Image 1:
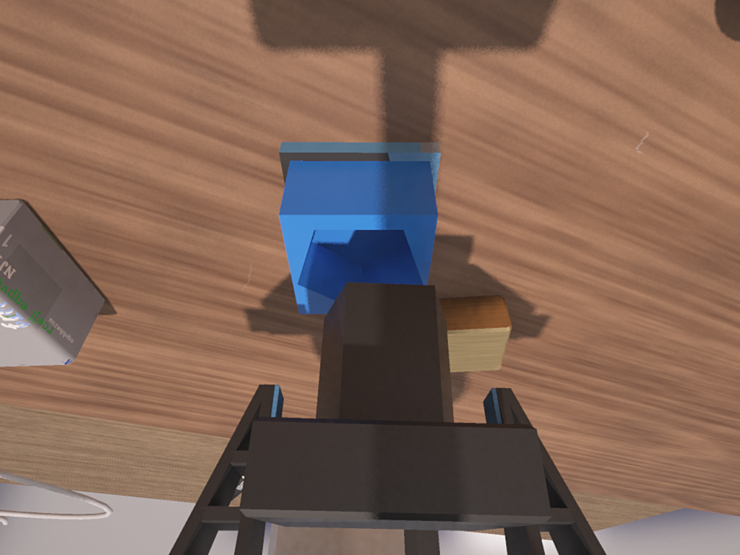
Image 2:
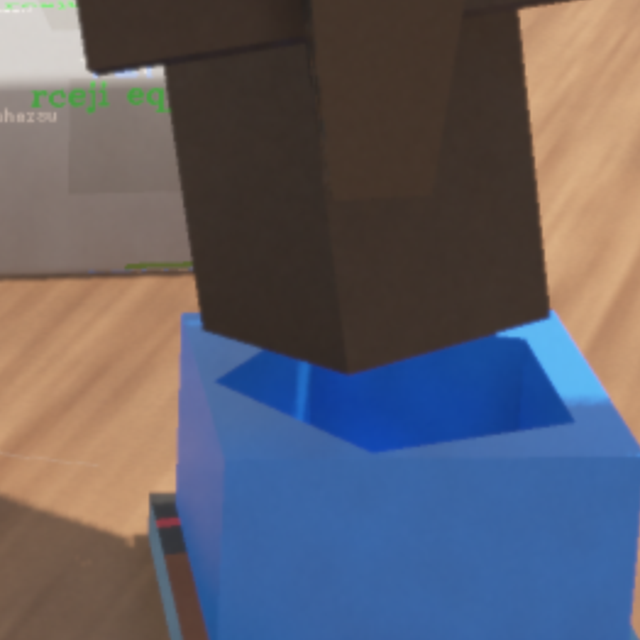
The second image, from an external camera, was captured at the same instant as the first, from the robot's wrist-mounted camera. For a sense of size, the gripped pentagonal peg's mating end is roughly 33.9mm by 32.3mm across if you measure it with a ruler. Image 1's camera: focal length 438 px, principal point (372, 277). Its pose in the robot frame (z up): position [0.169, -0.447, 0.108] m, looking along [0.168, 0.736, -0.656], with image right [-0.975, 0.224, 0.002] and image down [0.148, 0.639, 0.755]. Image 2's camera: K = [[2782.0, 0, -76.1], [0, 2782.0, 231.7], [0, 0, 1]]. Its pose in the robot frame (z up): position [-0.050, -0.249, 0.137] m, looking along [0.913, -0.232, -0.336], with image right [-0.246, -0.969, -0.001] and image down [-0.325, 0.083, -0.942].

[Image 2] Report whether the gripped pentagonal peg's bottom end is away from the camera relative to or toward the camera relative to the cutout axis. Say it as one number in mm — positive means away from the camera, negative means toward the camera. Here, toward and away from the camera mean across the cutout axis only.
-7.8
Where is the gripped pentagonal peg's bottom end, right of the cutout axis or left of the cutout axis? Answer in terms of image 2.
left
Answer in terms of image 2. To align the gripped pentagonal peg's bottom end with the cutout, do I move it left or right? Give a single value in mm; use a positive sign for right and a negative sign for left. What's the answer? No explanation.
2.1
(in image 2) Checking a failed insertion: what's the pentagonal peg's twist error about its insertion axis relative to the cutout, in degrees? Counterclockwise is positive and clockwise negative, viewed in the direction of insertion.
-2°
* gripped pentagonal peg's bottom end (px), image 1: (386, 311)
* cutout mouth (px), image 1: (360, 270)
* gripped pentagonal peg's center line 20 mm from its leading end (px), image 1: (386, 385)
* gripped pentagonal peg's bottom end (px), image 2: (382, 303)
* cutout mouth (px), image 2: (399, 380)
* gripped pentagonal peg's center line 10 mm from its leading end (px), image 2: (370, 207)
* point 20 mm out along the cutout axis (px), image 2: (411, 194)
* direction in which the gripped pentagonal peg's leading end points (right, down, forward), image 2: [0.17, 0.93, 0.31]
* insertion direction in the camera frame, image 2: [0.00, 0.94, 0.34]
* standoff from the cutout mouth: 11.2 mm
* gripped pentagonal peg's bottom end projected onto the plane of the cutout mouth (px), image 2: (376, 408)
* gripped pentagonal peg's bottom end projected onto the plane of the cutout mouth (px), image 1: (385, 279)
